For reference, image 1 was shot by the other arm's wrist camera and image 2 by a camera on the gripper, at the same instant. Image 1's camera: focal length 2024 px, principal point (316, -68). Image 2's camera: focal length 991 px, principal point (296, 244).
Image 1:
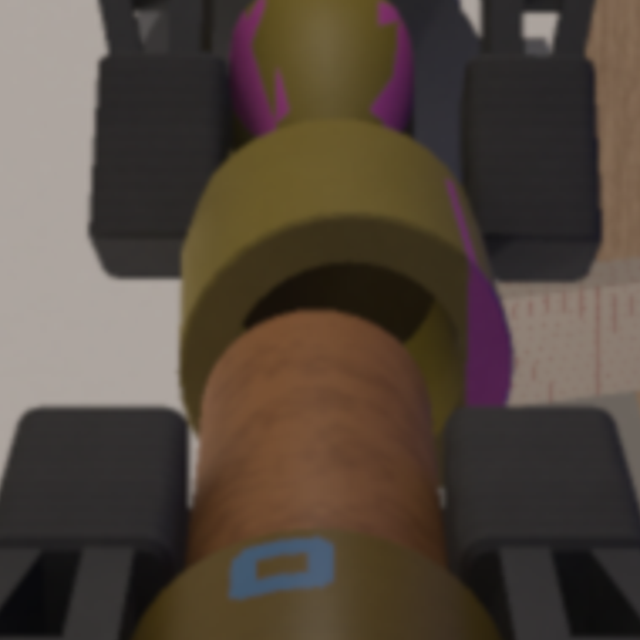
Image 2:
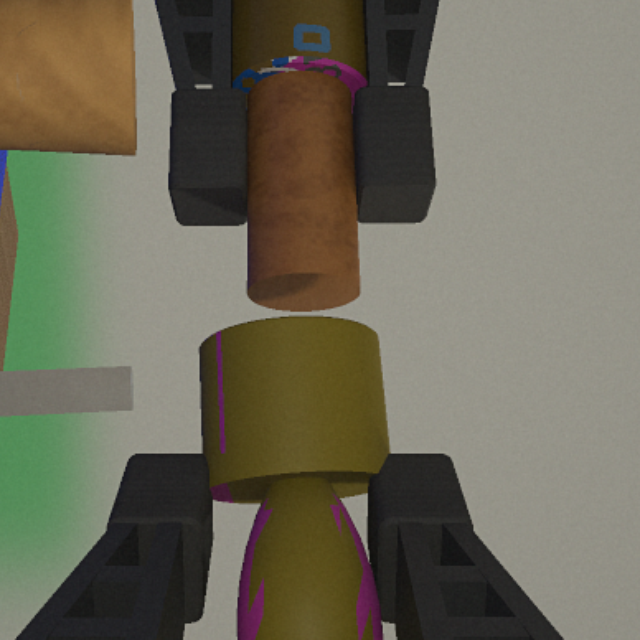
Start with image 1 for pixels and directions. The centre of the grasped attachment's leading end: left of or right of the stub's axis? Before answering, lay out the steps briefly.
Leading end at (346, 370), stub at (316, 415)
Gap along the axis ≈ 7.0 mm
Pushed straight on, it lands at (348, 419)
Its miss has a component of 31.6 px right
Scale that way ≈ 15.02 px/mm
Offset = 31.6 / 15.02 = 2.1 mm
So: right

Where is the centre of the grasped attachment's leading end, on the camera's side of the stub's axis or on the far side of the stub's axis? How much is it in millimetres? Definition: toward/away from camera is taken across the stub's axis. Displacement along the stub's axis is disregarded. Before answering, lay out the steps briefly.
Image 1: leading end at (346, 370), stub at (316, 415)
Image 2: leading end at (288, 344), stub at (303, 293)
Let g be the gap along the axis, d the offset away from image 1's camera, and s the offset to the right in image 1
s ≈ 2.1 mm
In image 1 it looks 3.1 mm out along the axis: 0.47 g - 0.88 d + 0.01 s = 3.1
In image 2 it looks 6.7 mm out along the axis: 0.94 g + 0.34 d - 0.01 s = 6.7
Solving: g = 7.1 mm, d = 0.3 mm
So: 0.3 mm to the far side

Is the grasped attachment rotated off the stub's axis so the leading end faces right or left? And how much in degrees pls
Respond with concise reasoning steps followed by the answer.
Leading end at (346, 370)
50 mm back along its center line: (313, 122)
If it were straight, that would be at (339, 121)
The difference has a component of 26.0 px left
At about 10.66 px/mm, that's 26.0 / 10.66 = 2.4 mm
Its rear end leans asin(2.4 / 50) = 3° that way, so its leading end points right
So: 3° right
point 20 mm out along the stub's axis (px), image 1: (316, 287)
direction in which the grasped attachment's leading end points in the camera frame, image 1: [0.05, 0.26, -0.97]
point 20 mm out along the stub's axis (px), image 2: (307, 442)
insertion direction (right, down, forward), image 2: [-0.02, -0.92, 0.39]
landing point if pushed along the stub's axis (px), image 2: (288, 294)
